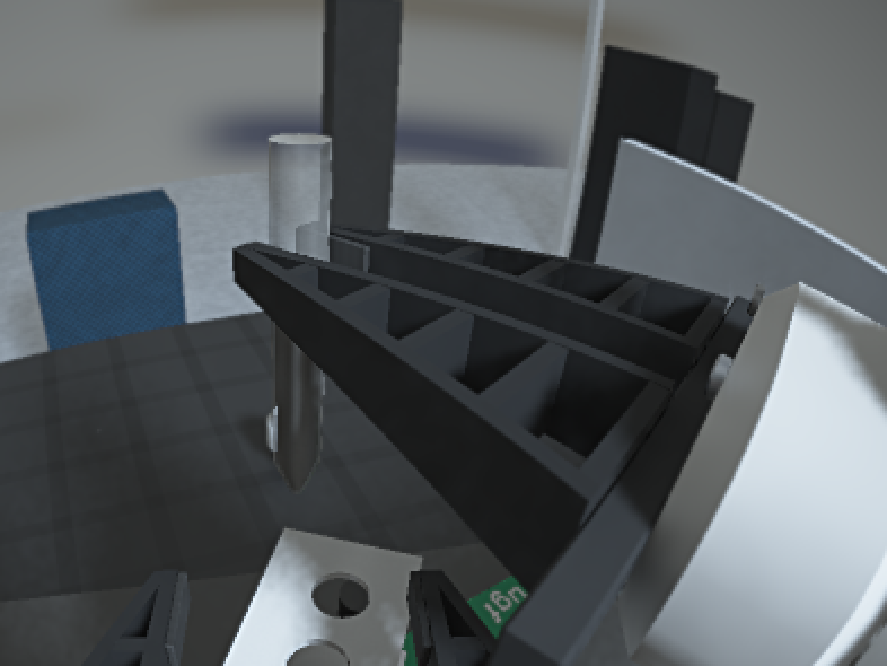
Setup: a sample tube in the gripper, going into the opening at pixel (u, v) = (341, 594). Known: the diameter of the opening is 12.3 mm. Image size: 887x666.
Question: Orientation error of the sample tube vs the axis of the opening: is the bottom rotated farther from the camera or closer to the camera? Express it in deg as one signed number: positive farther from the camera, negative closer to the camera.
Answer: 0

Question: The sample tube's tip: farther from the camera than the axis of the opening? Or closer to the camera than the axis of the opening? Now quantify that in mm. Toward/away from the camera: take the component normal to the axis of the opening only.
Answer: Farther, 27.1 mm

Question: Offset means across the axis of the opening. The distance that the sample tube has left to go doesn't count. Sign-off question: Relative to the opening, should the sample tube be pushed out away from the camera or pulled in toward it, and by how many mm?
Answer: In toward the camera, 27.1 mm
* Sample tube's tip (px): [296, 490]
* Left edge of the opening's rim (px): [311, 593]
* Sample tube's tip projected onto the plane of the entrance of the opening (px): [296, 503]
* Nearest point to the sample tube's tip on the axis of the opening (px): [342, 581]
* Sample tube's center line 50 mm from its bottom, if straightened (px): [298, 289]
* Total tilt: 0°
